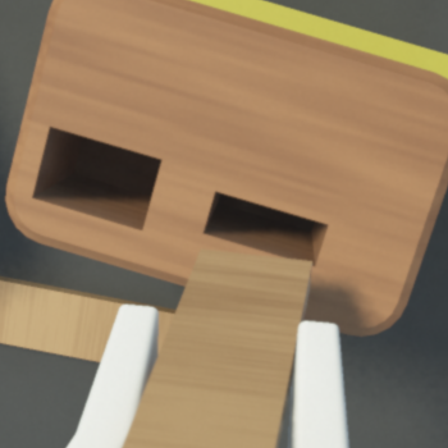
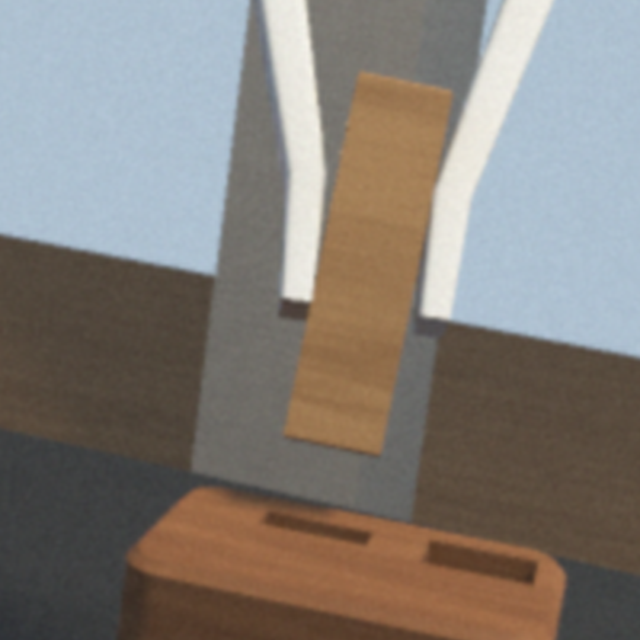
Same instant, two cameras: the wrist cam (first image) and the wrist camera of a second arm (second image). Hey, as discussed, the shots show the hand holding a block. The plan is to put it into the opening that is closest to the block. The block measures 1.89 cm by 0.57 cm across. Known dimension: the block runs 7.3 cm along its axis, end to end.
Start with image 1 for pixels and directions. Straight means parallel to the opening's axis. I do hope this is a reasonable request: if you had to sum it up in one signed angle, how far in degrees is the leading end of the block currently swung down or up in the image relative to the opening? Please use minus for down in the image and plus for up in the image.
+15°
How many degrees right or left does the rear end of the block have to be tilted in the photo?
5° right.
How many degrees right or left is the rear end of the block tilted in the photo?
5° left.
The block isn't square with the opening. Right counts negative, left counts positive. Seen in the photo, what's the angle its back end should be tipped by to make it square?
-5°
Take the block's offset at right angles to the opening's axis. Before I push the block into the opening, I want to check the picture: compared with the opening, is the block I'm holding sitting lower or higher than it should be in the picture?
lower
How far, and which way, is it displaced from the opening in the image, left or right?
1.3 mm left
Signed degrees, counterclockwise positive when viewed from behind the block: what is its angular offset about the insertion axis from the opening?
+12
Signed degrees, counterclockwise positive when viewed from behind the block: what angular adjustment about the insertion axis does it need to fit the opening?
-12
